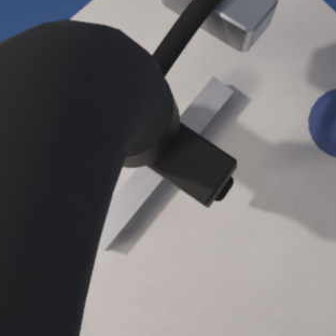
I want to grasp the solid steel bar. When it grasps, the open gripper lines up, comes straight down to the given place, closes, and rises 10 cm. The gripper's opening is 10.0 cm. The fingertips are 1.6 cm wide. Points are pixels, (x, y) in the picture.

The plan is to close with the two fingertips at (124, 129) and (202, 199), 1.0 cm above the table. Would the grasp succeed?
Yes.
